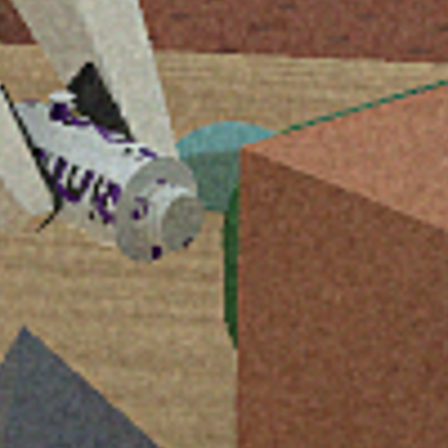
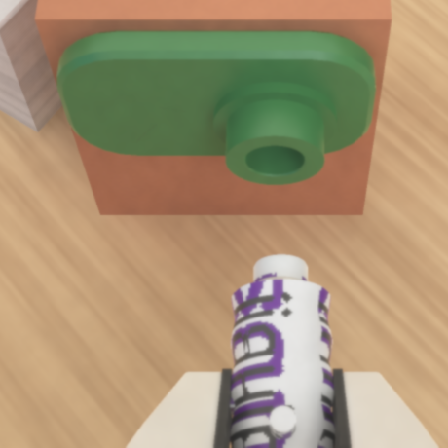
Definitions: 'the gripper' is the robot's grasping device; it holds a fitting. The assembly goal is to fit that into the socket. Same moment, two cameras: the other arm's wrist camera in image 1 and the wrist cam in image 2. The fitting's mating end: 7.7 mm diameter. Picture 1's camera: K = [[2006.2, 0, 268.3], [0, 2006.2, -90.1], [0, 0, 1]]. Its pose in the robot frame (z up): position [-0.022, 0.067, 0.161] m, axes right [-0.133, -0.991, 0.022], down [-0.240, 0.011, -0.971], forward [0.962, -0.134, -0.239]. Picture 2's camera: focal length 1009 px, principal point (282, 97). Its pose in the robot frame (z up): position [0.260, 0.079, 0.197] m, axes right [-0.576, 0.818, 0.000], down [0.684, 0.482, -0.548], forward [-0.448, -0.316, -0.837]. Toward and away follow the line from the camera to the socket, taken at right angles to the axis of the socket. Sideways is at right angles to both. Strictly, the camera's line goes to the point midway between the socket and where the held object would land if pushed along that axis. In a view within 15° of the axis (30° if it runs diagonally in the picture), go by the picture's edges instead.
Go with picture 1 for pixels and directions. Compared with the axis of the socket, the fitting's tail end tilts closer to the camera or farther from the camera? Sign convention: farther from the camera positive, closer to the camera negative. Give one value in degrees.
-1
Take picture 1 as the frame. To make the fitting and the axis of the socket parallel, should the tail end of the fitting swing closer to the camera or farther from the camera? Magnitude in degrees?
Farther, 1°
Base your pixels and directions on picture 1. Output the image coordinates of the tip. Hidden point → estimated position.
(182, 221)
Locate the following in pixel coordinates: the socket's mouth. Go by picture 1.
(267, 222)
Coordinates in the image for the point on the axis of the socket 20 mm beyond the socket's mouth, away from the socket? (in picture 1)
(160, 175)
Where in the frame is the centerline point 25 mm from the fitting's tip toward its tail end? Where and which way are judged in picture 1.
(59, 164)
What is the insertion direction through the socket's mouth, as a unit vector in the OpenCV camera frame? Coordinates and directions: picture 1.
[0.68, 0.19, -0.71]
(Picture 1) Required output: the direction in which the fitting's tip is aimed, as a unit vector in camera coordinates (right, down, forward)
[0.69, 0.20, -0.70]
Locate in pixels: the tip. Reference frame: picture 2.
(280, 265)
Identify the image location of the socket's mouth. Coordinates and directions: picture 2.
(274, 161)
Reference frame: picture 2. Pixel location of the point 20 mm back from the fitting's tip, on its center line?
(282, 405)
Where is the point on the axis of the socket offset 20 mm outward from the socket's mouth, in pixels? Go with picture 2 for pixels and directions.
(274, 289)
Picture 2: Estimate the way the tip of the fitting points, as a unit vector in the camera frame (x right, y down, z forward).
[-0.01, -0.83, 0.56]
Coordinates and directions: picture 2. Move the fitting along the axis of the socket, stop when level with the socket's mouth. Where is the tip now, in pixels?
(280, 175)
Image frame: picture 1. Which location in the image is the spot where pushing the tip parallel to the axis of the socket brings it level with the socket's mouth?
(261, 258)
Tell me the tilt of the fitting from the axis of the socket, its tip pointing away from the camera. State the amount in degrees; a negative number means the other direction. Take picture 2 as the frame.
1
